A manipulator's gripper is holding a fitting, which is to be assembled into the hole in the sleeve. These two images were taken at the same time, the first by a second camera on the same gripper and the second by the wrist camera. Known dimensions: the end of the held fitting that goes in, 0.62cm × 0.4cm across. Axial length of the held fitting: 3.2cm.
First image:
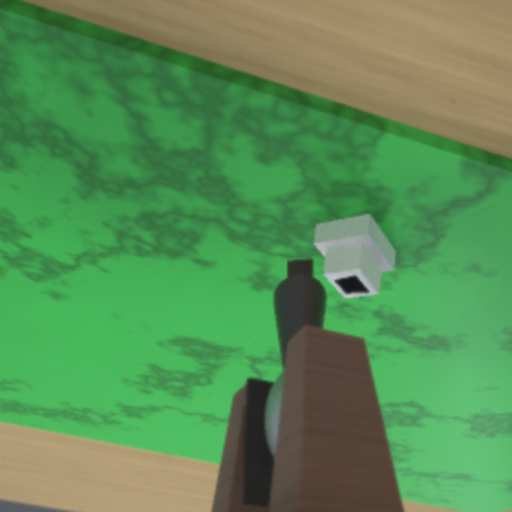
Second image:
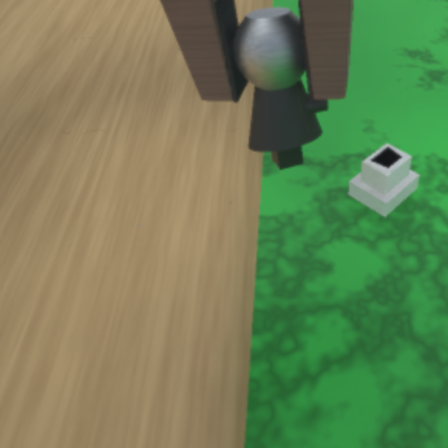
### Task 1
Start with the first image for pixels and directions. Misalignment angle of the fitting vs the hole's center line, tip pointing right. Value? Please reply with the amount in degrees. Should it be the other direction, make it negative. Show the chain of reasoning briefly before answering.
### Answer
Tip at [299, 269]
10 mm back along its center line: [300, 325]
If it were straight, that would be at [291, 326]
The difference has a component of 8.7 px right
At about 6.64 px/mm, that's 8.7 / 6.64 = 1.3 mm
Its tail end leans asin(1.3 / 10) = 7° that way, so its tip points left
So: -7
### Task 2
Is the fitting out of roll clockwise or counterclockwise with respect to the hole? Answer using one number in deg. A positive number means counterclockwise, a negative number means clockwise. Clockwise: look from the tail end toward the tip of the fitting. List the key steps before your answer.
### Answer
Across its tip, its midline runs from [286, 269] to [312, 269]
Matched to the hole, that would run from [288, 272] to [311, 265]
So it's rolled about 29° clockwise
So: -29
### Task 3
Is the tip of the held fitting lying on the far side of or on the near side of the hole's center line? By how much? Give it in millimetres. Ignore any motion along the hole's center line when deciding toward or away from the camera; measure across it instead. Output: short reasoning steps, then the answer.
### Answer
The first image: tip at [299, 269], hole at [351, 285]
The second image: tip at [289, 162], hole at [387, 157]
Let g be the gap along the axis, d the offset away from the first image's camera, and s the offset to the right in the first image
s ≈ -9.5 mm
In the first image it looks -1.7 mm out along the axis: 0.88 g + 0.48 d + 0.02 s = -1.7
In the second image it looks -19.9 mm across the axis (right is positive): 0.88 d - 0.47 s = -19.9
Solving: g = 13.4 mm, d = -27.7 mm
So: Near side, 27.7 mm
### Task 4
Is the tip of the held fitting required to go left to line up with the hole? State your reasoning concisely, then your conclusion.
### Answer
Tip at [299, 269], hole at [351, 285]
Gap along the axis ≈ 13.3 mm
Pushed straight in, it lands at [309, 199]
Its miss has a component of 51.4 px left
Scale that way ≈ 5.42 px/mm
Offset = 51.4 / 5.42 = 9.5 mm
So: No
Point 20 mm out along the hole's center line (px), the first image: [341, 377]
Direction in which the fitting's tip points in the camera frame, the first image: [0.00, -0.88, 0.47]
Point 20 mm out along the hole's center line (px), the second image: [395, 90]
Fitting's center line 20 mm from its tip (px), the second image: [276, 74]
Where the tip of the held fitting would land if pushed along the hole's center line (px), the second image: [290, 208]
